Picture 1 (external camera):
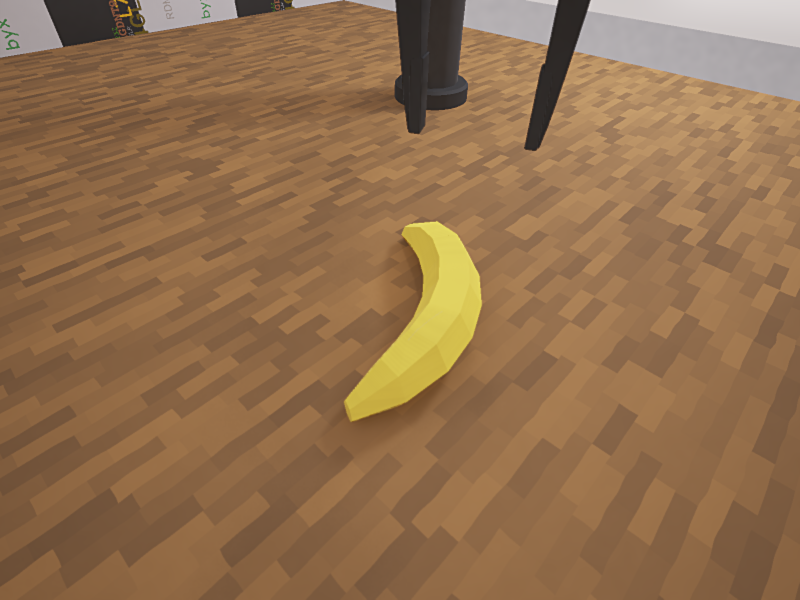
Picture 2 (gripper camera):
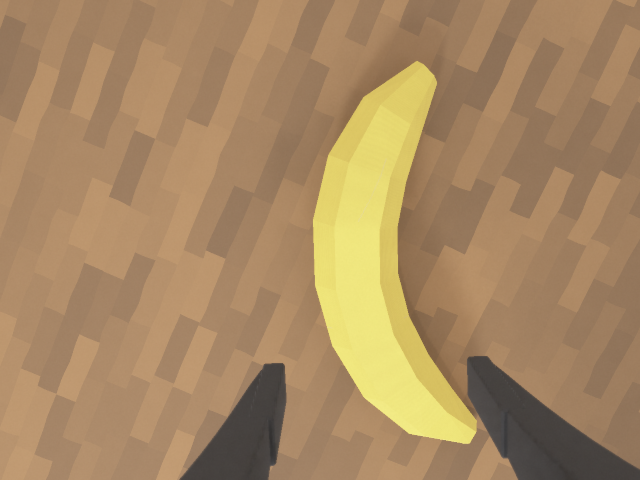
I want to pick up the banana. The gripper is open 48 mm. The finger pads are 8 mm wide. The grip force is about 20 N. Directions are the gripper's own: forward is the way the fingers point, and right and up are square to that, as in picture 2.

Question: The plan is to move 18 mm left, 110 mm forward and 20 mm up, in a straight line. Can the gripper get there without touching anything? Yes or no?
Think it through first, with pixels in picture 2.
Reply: Path of the gripper's tip: (376, 379) to (315, 241)
Height above the table: 113 mm to 3 mm
After 89 mm, a finger hits the banana at (383, 247).
Answer: No

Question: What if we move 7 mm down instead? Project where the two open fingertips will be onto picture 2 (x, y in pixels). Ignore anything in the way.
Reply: (287, 408) and (466, 403)

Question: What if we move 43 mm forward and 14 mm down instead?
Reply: (296, 373) and (438, 368)
